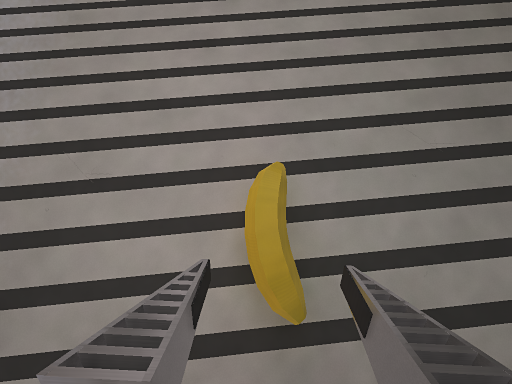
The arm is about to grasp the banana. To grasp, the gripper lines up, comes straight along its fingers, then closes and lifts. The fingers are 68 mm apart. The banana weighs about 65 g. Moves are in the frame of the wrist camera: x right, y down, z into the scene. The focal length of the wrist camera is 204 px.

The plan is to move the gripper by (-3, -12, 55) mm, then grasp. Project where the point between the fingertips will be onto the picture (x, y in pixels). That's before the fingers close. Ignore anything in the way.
(265, 229)

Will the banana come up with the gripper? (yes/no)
yes
